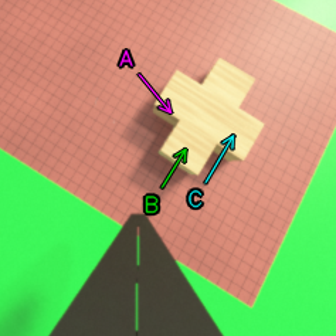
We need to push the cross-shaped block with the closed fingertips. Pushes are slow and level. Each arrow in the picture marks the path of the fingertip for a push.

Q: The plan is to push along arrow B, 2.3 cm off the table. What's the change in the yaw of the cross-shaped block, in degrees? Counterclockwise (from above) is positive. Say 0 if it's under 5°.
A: 0
